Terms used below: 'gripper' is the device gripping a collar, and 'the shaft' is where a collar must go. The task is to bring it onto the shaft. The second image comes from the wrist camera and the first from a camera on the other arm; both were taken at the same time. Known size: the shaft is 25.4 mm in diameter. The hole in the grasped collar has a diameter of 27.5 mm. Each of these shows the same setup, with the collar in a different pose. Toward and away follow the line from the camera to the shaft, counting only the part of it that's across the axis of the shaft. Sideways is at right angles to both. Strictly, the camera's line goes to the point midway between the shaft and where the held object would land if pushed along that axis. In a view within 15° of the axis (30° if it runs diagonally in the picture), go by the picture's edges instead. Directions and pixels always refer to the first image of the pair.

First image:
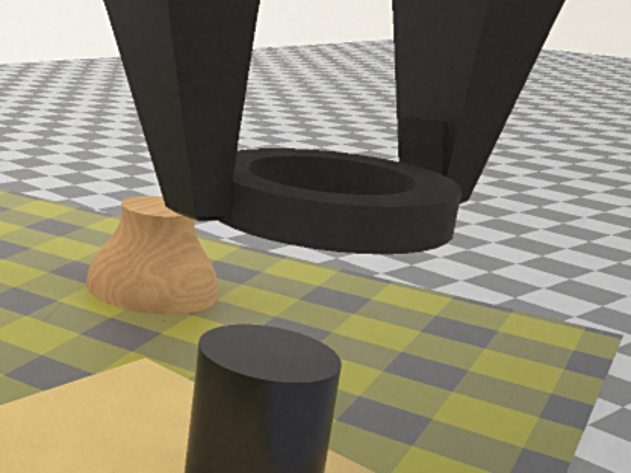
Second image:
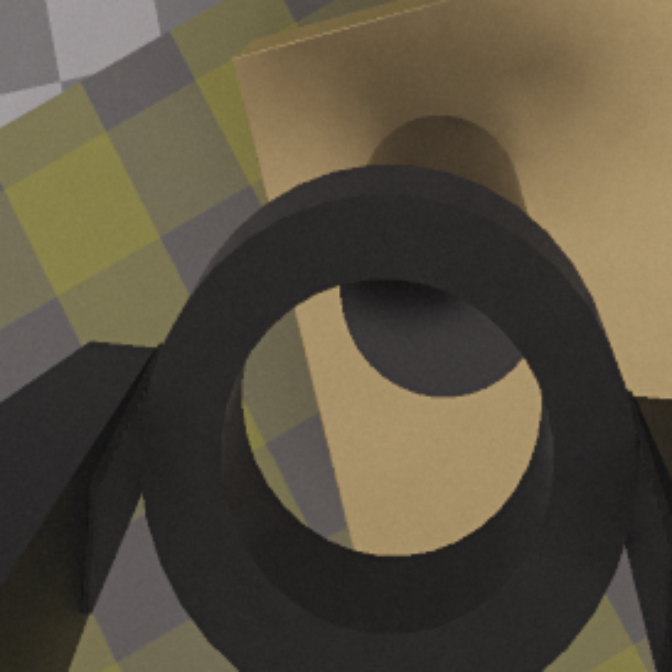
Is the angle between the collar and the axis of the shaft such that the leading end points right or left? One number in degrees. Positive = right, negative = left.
0
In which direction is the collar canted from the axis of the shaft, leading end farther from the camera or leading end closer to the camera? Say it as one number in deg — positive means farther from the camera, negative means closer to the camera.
0
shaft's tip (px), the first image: (268, 351)

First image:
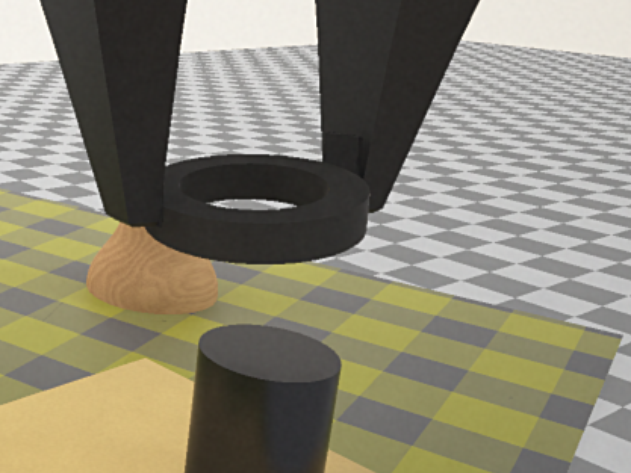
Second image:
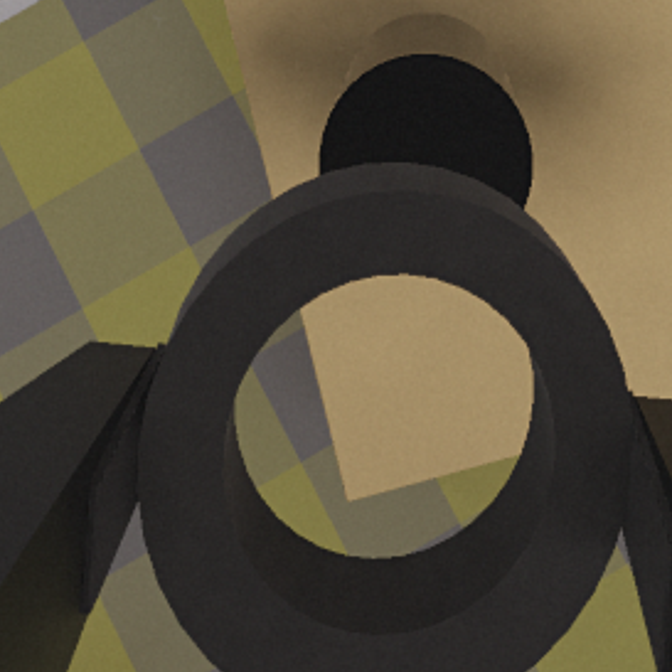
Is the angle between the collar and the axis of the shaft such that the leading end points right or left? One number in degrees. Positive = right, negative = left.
4
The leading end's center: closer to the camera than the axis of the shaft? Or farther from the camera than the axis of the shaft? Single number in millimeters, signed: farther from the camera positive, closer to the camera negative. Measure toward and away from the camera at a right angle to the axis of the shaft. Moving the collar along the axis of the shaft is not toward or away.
12.7
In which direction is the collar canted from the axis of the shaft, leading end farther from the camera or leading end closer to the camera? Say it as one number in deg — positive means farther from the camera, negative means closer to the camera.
5
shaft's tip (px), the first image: (268, 351)

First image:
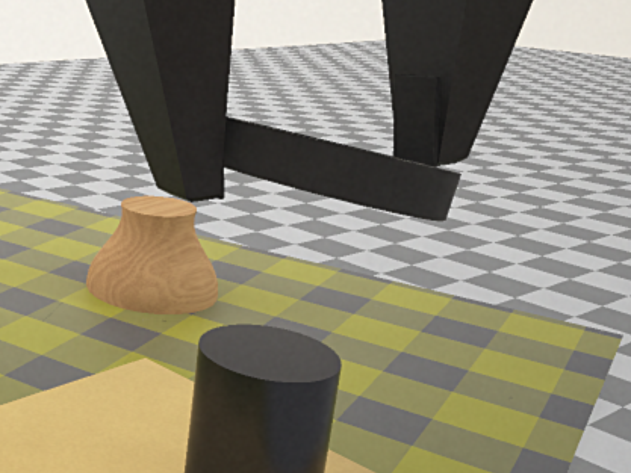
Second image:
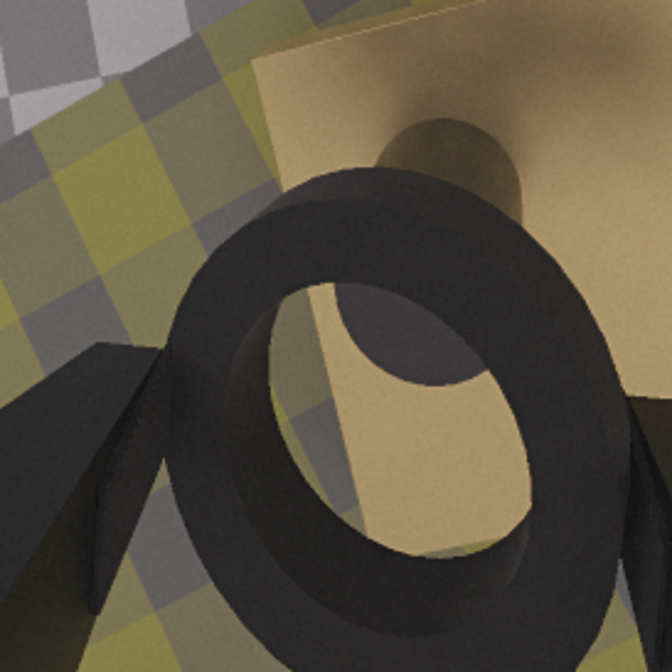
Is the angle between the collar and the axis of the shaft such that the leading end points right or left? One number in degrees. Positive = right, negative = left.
-9
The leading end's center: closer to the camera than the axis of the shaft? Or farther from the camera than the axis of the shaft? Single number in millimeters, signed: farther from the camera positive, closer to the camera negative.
-5.2
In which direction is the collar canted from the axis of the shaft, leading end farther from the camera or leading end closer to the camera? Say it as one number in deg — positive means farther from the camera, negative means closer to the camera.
-10
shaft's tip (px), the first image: (268, 351)
